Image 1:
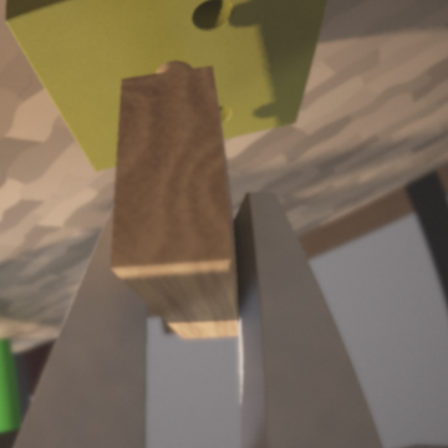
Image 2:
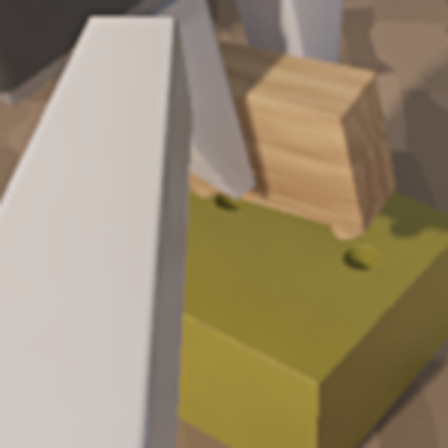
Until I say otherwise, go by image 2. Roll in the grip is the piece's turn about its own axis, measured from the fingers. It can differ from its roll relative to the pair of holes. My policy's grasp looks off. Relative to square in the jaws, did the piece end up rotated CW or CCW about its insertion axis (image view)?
CCW

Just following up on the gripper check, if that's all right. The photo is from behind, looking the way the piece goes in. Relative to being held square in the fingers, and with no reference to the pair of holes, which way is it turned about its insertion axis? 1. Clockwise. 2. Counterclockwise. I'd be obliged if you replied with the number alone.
2

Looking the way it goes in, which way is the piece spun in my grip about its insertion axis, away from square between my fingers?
Counterclockwise

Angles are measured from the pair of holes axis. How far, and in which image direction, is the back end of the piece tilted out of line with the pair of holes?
10.8° to the left

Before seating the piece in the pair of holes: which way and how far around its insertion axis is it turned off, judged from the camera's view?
counterclockwise 4.1°

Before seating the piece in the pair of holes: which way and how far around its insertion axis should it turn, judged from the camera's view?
clockwise 4.1°

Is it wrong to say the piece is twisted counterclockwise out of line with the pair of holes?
No

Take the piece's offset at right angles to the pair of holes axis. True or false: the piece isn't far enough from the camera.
True

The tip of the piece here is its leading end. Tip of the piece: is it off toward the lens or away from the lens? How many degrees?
Away from the lens, 6.4°

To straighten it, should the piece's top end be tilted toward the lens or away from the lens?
Away from the lens, 6.4 degrees.

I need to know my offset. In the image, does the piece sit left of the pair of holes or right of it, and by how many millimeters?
Left of it, 4 mm
